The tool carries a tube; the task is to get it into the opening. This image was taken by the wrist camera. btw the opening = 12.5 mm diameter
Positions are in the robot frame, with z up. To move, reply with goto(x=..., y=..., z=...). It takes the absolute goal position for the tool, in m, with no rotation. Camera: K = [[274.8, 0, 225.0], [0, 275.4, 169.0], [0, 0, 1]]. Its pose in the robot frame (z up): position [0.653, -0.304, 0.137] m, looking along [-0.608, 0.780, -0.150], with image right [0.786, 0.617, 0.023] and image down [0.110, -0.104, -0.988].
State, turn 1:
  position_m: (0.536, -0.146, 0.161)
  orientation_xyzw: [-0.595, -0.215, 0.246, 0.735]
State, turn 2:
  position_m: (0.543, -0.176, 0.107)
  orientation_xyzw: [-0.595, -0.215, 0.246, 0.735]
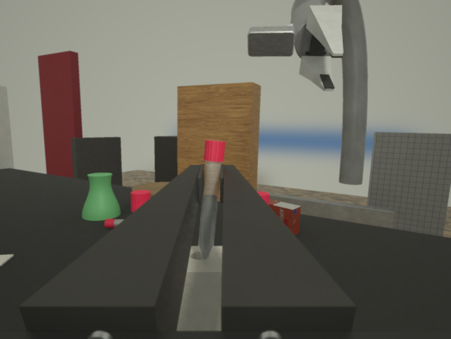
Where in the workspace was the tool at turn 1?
(0.536, -0.146, 0.161)
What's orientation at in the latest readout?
[-0.595, -0.215, 0.246, 0.735]
